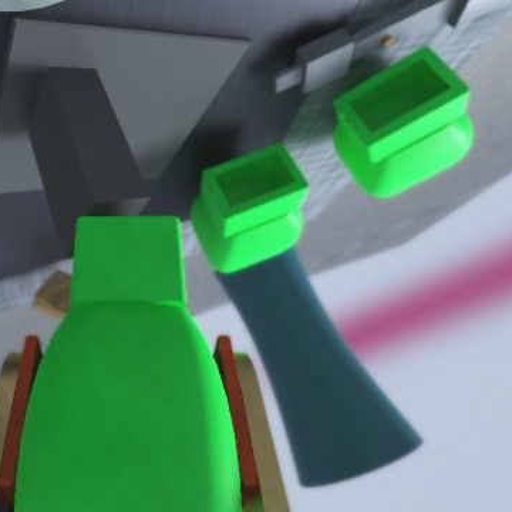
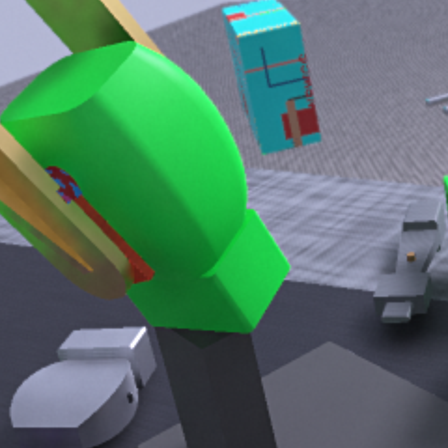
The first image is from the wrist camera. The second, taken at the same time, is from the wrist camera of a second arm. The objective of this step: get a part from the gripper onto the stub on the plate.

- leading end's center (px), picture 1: (128, 254)
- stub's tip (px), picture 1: (104, 230)
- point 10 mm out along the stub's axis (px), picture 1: (120, 273)
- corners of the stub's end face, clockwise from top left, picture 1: (94, 203), (150, 196), (112, 251), (64, 259)
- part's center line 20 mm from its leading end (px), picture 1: (128, 348)
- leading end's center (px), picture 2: (219, 296)
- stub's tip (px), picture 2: (198, 320)
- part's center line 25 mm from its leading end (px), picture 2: (162, 215)
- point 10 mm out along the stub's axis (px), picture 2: (188, 281)
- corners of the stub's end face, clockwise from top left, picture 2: (151, 316), (195, 295), (248, 325), (201, 349)
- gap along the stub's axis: 5 mm
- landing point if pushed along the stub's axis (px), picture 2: (224, 315)
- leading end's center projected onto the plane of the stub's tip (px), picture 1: (120, 234)

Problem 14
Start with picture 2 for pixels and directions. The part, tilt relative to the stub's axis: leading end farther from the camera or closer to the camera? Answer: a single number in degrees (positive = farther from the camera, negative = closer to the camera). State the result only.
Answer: 9

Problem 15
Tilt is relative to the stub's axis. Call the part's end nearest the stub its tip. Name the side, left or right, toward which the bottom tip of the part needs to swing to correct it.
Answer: left

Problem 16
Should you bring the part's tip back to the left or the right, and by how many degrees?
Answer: The left, 18°

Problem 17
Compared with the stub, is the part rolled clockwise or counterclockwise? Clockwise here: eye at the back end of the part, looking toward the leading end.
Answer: counterclockwise

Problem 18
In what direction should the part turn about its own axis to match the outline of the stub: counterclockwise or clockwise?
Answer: clockwise

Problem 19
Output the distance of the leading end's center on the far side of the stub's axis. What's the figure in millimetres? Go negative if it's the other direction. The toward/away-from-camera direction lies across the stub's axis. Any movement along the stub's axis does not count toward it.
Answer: -1

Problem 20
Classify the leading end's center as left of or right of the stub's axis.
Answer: right

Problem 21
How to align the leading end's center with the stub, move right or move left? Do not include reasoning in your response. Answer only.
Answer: left

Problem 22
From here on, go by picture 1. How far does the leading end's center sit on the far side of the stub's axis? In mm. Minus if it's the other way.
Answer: 5

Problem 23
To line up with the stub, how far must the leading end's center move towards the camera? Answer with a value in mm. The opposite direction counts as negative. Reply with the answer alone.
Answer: 5
